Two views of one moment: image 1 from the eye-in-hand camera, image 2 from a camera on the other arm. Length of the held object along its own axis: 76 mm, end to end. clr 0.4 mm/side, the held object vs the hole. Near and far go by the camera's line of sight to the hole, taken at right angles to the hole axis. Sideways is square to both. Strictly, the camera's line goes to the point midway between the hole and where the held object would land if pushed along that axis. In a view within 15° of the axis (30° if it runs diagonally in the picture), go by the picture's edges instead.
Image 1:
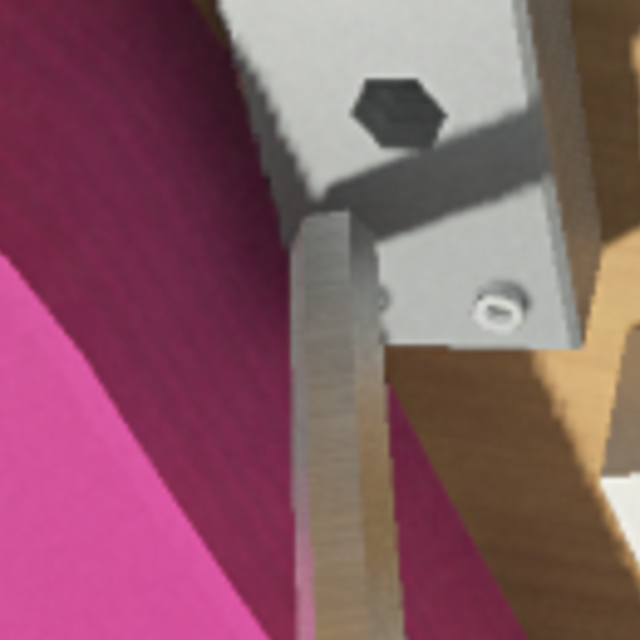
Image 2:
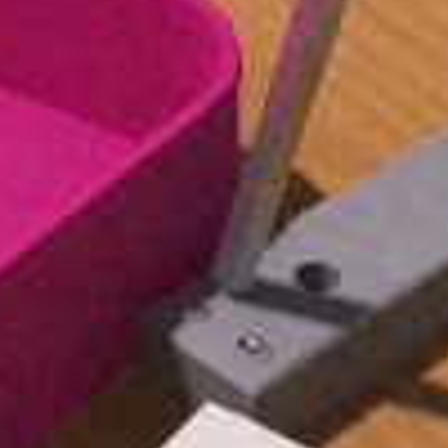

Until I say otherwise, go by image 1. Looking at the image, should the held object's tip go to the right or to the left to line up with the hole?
Right
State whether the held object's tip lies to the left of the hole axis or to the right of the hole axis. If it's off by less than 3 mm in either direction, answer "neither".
neither
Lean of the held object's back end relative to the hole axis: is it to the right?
Yes
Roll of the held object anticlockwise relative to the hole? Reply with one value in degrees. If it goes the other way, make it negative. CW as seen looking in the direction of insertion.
-0.6
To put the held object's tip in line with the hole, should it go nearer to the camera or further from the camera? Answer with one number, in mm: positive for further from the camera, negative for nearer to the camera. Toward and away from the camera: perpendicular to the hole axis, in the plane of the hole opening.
-12
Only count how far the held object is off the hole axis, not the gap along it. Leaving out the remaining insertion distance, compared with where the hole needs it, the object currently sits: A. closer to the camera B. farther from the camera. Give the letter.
B
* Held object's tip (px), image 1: (334, 238)
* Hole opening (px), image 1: (398, 114)
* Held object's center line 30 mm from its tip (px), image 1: (346, 560)
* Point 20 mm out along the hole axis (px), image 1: (326, 315)
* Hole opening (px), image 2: (317, 276)
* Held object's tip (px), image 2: (233, 276)
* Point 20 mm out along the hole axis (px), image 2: (324, 155)
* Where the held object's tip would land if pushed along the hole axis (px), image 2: (232, 287)
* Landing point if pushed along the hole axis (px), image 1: (340, 221)
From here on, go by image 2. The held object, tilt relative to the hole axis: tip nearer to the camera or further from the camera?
Further
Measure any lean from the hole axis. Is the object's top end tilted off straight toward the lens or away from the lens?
Toward the lens, 10.6 degrees.
